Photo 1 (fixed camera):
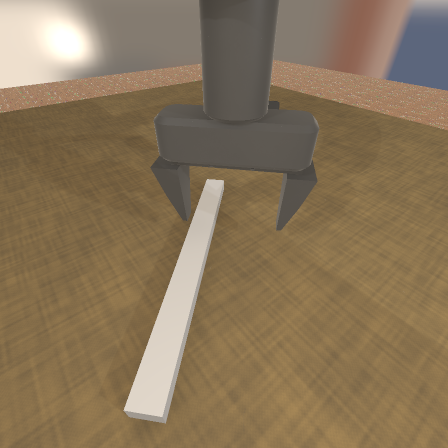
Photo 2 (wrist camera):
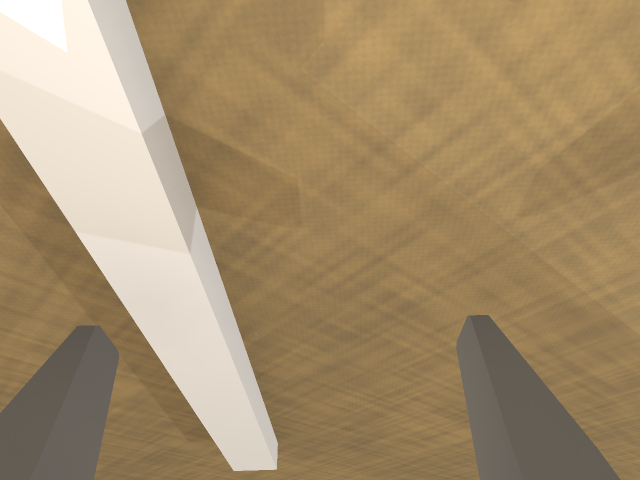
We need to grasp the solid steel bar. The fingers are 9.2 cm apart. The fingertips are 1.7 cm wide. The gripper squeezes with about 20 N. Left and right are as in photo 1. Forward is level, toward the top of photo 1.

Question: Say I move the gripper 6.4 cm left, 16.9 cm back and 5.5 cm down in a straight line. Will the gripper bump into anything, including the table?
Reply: Yes.
